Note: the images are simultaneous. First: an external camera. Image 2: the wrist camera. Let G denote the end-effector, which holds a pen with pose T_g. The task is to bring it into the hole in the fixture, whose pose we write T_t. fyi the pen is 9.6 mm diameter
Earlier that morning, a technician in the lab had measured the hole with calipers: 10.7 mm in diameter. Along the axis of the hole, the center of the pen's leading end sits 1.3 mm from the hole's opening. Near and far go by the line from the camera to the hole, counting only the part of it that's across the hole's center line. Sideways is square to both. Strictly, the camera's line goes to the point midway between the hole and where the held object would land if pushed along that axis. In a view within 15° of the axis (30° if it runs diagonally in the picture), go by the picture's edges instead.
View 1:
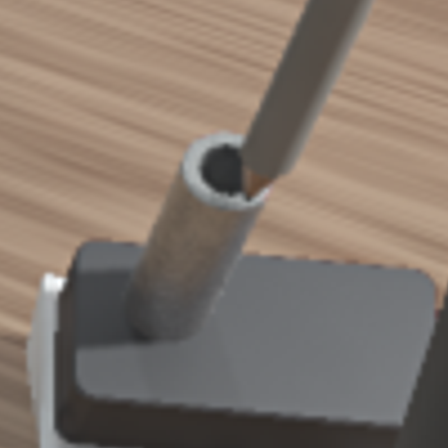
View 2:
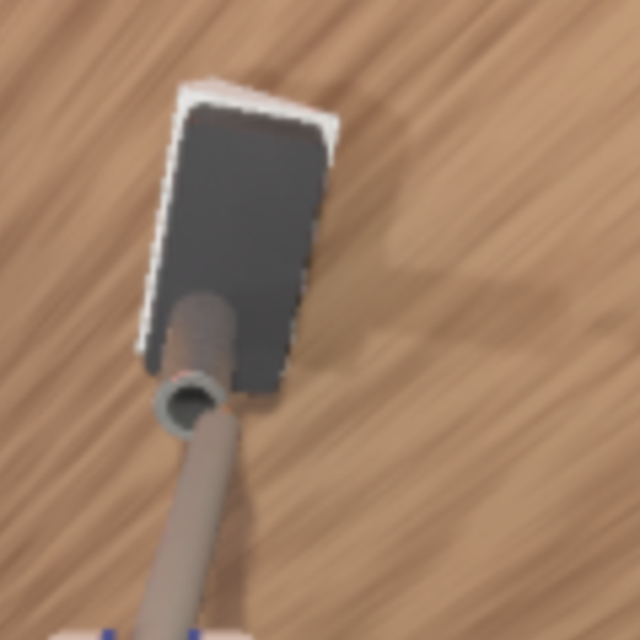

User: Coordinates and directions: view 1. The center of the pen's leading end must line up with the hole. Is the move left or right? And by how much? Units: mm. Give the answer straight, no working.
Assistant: Left, 5.0 mm

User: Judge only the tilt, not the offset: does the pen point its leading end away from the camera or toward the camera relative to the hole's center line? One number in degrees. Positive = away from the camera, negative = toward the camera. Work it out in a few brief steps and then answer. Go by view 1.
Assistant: If it were straight, the pen would be seen about 34° from end-on
It's seen about 39° from end-on
Its rear end leans 39 - 34 = 5° away from the camera, so its leading end points toward the camera
Final answer: -5

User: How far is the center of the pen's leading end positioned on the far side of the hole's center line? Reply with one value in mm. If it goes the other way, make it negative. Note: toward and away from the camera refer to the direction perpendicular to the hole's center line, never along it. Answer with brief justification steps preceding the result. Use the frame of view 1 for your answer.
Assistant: View 1: leading end at (246, 201), hole at (229, 170)
View 2: leading end at (225, 405), hole at (191, 408)
Let g be the gap along the axis, d the offset away from view 1's camera, and s the offset to the right in view 1
s ≈ 5.0 mm
In view 1 it looks -3.8 mm out along the axis: 0.57 g + 0.82 d - 0.01 s = -3.8
In view 2 it looks -1.6 mm out along the axis: 0.44 g - 0.36 d - 0.82 s = -1.6
Solving: g = 1.2 mm, d = -5.4 mm
Final answer: -5.4

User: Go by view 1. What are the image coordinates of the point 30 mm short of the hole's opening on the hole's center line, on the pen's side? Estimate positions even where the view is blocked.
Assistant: (273, 75)

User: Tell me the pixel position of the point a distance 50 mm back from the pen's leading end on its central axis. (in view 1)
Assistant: (331, 20)

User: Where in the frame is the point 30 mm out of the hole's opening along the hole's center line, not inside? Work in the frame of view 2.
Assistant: (182, 475)

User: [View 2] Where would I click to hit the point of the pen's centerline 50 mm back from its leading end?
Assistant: (195, 516)

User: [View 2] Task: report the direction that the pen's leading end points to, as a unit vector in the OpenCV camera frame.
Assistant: [0.13, -0.51, 0.85]

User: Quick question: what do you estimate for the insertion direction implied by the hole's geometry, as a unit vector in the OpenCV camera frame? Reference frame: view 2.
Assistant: [0.06, -0.55, 0.84]

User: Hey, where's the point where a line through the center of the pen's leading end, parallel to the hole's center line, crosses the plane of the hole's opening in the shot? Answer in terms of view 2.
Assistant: (225, 402)

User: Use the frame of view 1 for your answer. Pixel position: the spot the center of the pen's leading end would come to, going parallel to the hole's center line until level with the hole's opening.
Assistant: (245, 205)
